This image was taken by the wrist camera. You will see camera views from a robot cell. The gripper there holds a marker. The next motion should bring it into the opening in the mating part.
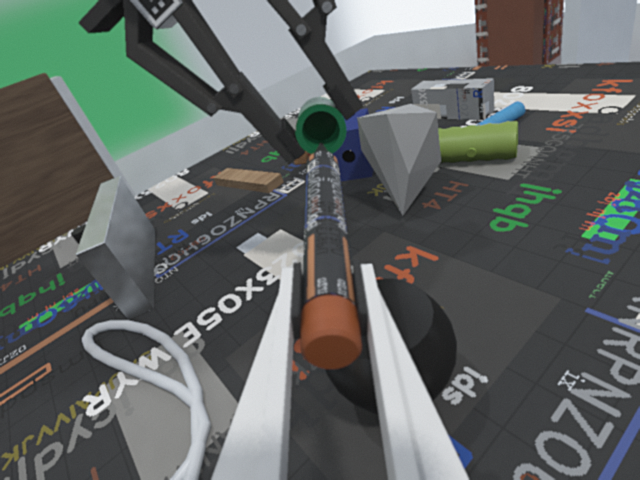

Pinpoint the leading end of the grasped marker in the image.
x=321, y=144
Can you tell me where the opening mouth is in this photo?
x=320, y=130
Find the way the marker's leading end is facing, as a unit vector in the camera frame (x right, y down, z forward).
[-0.02, -0.58, 0.81]
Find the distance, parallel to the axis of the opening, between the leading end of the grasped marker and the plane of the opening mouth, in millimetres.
Can't tell exactly when looking along the axis: probably 5 to 27 mm. A side view would help.
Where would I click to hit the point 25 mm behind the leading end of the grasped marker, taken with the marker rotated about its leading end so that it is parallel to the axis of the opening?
x=322, y=154
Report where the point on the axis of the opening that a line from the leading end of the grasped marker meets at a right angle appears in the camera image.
x=321, y=133
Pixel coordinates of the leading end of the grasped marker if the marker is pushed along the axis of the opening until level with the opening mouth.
x=320, y=141
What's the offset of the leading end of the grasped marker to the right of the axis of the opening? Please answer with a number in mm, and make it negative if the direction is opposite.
0
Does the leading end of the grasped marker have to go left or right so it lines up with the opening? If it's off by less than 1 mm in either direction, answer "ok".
ok
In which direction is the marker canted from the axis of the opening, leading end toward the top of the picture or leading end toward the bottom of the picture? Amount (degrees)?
11° up
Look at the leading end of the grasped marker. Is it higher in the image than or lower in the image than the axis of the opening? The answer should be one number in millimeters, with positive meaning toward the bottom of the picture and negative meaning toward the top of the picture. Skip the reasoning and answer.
+6
